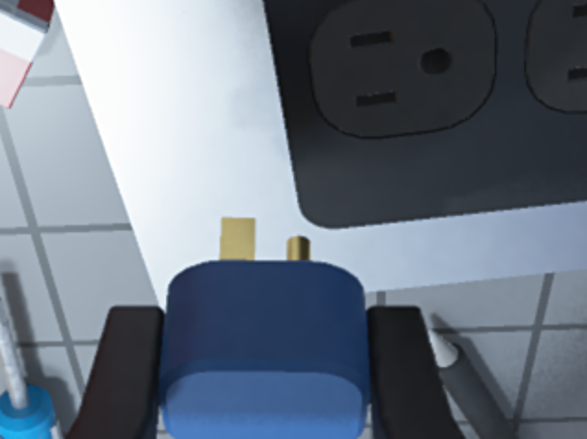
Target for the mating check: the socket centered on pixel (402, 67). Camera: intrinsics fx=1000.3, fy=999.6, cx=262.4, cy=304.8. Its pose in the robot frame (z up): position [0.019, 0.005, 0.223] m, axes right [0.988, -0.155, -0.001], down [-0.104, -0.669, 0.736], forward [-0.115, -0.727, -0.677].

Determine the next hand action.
Swing the grasped plug's rear end 6 degrees to the near side, pivoting on its tip. Roll it 9 degrees counterclockwise, as seen from its rear end. Move the grasped plug 26.7 mm right and 24.8 mm to the near side. Then slide it straight in.

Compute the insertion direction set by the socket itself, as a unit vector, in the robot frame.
[0.00, 0.00, -1.00]

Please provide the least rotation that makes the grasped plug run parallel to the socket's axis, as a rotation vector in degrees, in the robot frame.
[-6, 2, 0]

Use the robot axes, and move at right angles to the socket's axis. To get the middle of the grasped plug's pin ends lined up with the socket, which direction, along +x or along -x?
+x

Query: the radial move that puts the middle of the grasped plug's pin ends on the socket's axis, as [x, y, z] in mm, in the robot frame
[27.8, 23.5, 0.0]
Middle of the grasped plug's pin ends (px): [267, 241]
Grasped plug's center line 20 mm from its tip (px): [265, 329]
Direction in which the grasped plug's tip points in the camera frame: [0.02, -0.80, 0.60]
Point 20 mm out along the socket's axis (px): [413, 137]
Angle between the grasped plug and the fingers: 12 degrees

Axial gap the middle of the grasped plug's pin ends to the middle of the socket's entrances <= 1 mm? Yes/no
No
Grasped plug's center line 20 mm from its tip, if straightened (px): [267, 321]
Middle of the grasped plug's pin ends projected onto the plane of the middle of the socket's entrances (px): [266, 186]
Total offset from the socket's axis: 36.4 mm
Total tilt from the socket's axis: 6 degrees
